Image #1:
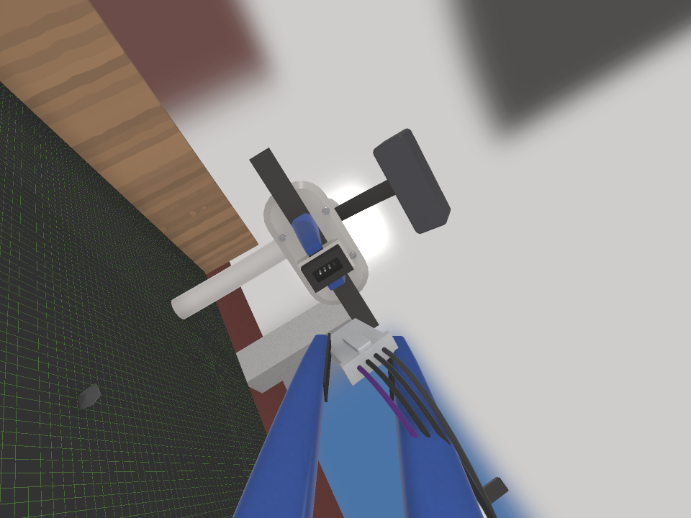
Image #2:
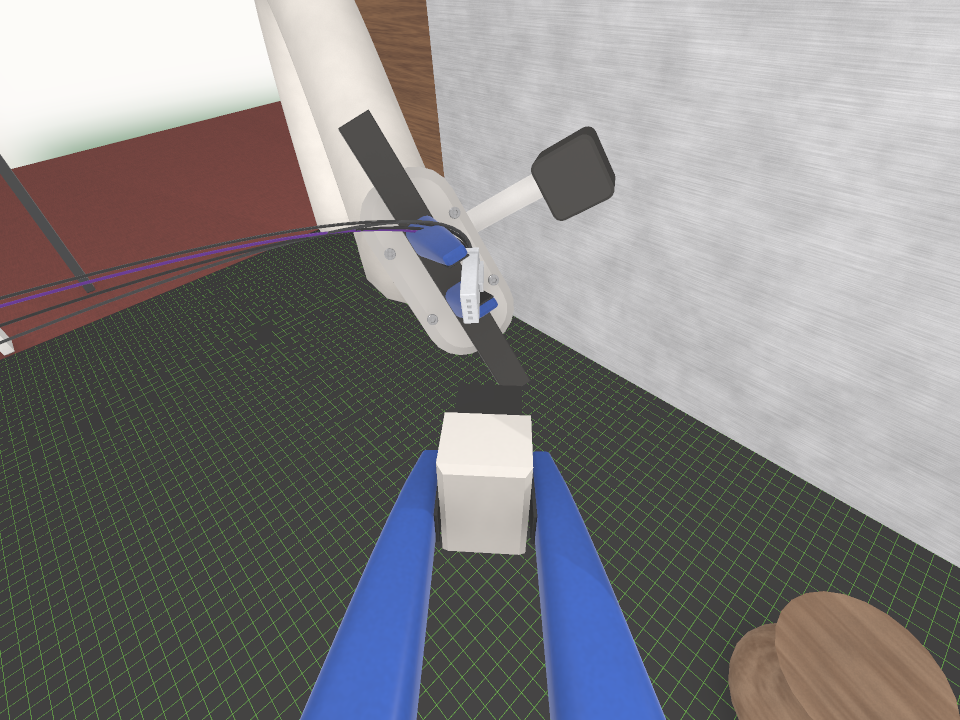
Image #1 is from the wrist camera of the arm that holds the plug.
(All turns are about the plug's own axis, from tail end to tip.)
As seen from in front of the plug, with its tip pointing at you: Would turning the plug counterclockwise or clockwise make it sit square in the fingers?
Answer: counterclockwise
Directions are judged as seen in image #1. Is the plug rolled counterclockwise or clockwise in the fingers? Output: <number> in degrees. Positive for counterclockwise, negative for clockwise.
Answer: 30
